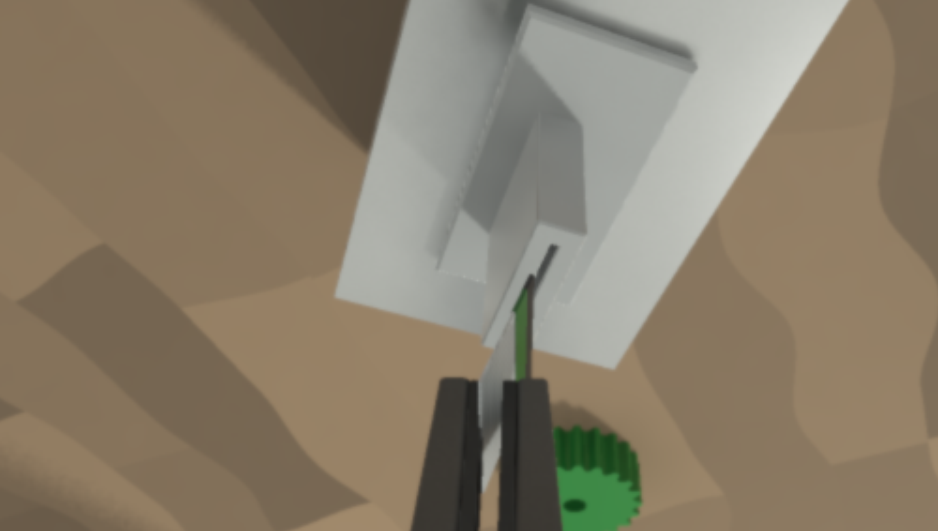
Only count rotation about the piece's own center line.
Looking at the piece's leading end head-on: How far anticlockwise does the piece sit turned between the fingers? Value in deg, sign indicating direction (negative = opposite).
+1
